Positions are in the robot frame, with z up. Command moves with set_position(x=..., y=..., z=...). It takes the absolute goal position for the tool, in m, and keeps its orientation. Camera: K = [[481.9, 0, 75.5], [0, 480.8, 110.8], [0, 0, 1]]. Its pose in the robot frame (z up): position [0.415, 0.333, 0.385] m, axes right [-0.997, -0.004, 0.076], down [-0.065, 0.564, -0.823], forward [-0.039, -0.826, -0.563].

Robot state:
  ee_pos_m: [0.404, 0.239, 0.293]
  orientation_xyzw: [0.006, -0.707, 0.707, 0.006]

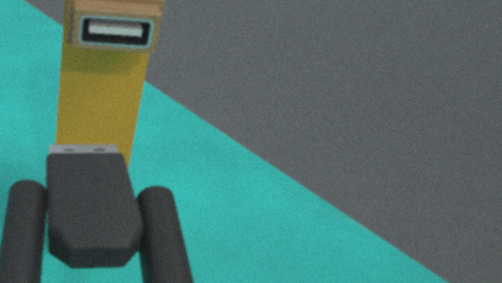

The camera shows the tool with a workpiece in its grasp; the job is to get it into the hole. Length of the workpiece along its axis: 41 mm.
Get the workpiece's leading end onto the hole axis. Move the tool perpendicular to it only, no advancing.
set_position(x=0.396, y=0.239, z=0.322)
